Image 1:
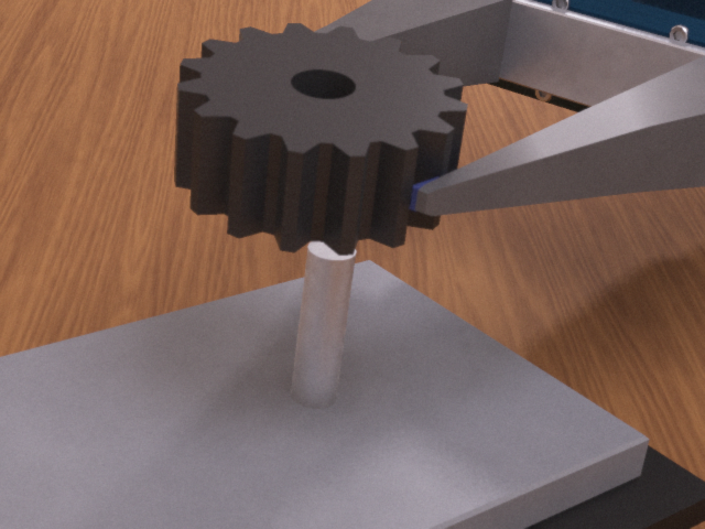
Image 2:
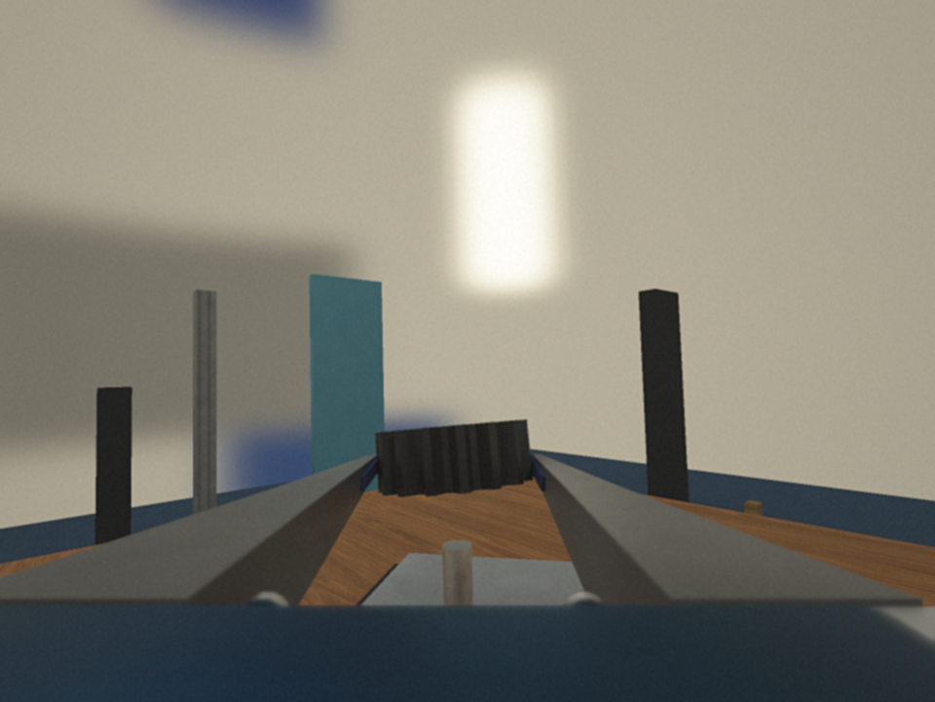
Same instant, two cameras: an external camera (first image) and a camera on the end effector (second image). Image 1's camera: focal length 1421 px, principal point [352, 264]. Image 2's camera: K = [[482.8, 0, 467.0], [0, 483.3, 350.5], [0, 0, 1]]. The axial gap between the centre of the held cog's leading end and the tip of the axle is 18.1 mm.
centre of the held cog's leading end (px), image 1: [314, 178]
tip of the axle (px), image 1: [332, 249]
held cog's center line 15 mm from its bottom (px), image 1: [320, 110]
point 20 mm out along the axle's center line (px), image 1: [343, 159]
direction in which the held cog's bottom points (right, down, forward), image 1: [-0.10, 0.83, 0.55]
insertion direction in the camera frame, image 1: [-0.12, 0.89, 0.44]
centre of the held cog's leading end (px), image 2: [456, 484]
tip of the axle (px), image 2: [456, 544]
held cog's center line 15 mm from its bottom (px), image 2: [453, 441]
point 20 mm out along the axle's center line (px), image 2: [455, 484]
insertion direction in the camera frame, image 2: [0.03, 1.00, -0.05]
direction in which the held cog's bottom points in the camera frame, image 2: [0.09, 0.98, -0.16]
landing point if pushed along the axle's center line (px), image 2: [457, 536]
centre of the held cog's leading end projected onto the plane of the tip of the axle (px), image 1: [304, 260]
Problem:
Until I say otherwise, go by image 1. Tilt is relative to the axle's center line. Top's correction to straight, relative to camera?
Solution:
7° away from the camera.
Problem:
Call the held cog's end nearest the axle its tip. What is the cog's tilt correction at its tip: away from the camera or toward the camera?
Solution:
The tip needs 7° toward the camera.
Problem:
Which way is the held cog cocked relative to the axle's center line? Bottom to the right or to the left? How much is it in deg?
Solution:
1° right
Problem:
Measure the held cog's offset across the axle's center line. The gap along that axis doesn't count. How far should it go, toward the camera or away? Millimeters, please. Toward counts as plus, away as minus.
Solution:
-7 mm
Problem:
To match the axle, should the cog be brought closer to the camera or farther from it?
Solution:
Farther
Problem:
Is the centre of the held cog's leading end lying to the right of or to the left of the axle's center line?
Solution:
left
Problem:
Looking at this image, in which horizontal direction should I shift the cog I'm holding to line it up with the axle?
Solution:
To the right.
